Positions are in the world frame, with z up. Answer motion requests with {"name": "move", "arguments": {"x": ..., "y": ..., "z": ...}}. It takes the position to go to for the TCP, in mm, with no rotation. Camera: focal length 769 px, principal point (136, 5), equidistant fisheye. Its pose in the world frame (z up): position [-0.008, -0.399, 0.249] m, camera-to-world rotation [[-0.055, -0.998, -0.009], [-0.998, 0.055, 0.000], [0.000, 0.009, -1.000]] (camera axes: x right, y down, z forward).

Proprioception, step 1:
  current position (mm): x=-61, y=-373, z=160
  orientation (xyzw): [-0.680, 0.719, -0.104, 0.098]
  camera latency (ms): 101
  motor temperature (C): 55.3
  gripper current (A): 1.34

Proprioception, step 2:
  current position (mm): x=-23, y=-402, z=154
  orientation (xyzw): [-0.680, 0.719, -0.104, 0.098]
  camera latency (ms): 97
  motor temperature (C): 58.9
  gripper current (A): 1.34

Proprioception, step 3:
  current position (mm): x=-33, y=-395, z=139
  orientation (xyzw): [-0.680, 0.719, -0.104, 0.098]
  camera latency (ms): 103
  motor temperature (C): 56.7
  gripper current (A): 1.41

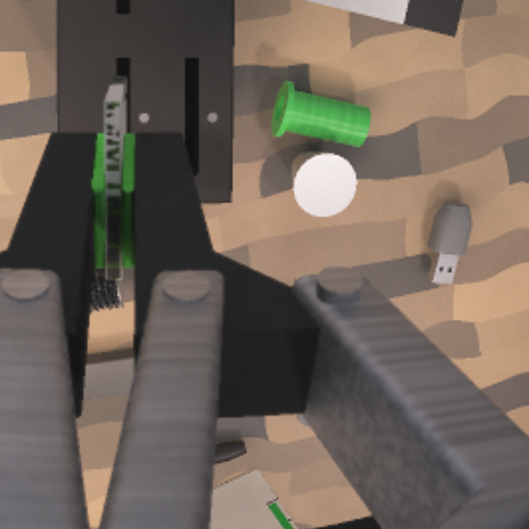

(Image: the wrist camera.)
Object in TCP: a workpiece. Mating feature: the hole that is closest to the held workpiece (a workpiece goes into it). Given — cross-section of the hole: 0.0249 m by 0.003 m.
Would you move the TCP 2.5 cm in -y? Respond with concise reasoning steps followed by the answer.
Now at x=-33, y=-395, z=139
Move by x=0, y=-25, z=0
x: -33 + 0 = -33
y: -395 - 25 = -420
z: 139 + 0 = 139
=> {"name": "move", "arguments": {"x": -33, "y": -420, "z": 139}}
